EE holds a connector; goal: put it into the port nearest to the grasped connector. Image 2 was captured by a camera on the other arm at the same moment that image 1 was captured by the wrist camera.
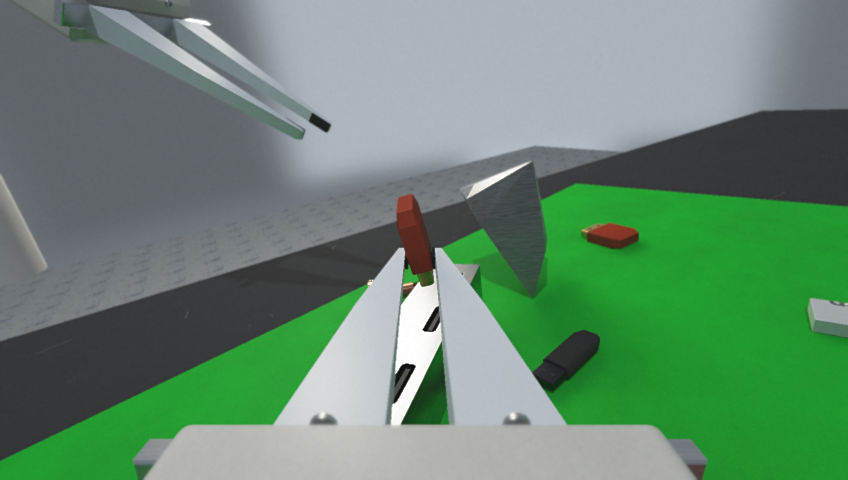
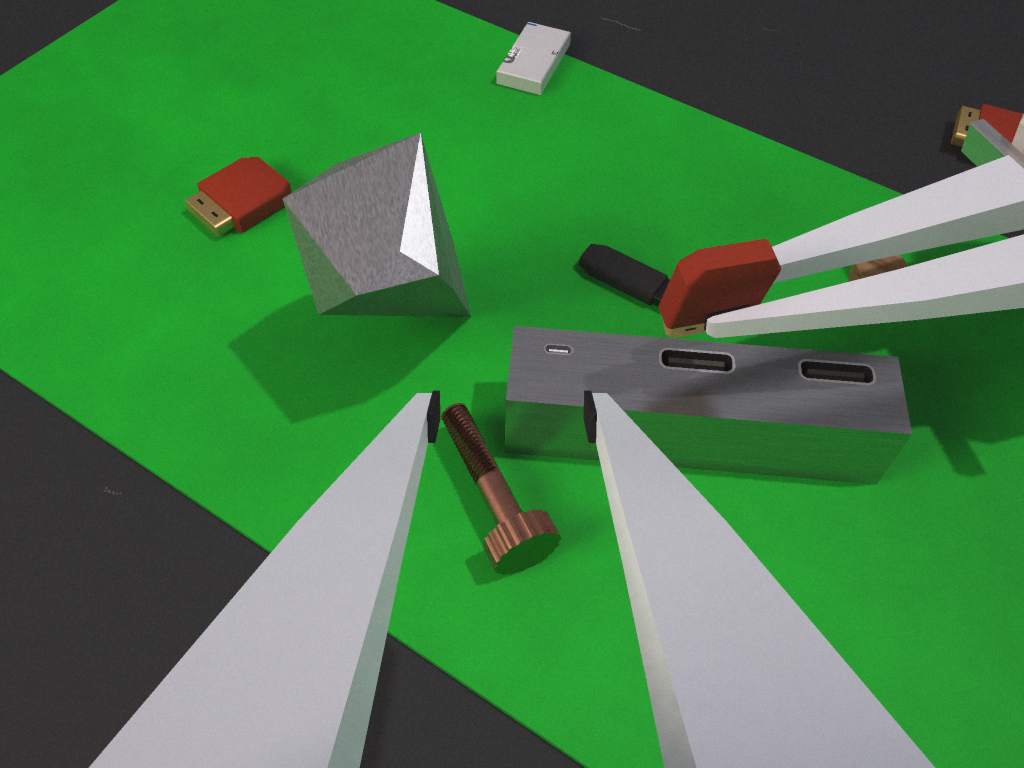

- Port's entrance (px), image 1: [435, 318]
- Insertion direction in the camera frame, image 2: [-0.02, 0.57, 0.82]
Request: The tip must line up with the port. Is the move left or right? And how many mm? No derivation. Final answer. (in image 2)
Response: 3 mm right
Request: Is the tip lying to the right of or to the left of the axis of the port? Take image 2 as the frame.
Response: Left
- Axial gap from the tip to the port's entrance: 23 mm
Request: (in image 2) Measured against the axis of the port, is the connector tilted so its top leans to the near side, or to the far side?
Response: Near side
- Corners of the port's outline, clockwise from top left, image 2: [661, 349], [731, 355], [732, 371], [661, 366]
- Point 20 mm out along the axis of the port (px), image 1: [430, 283]
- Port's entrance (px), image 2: [697, 360]
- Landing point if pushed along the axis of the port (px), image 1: [432, 314]
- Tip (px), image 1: [426, 274]
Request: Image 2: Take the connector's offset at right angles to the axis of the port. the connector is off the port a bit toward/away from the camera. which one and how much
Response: toward, 3 mm
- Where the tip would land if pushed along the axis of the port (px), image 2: [686, 366]
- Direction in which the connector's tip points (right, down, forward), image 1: [0.27, 0.88, 0.40]
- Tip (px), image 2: [698, 324]
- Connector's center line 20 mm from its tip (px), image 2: [717, 289]
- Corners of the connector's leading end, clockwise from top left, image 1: [419, 264], [432, 261], [434, 284], [420, 288]
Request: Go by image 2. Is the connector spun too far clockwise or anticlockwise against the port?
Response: anticlockwise
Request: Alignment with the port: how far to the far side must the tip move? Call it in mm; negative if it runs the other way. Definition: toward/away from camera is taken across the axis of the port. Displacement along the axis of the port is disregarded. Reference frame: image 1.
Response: -4
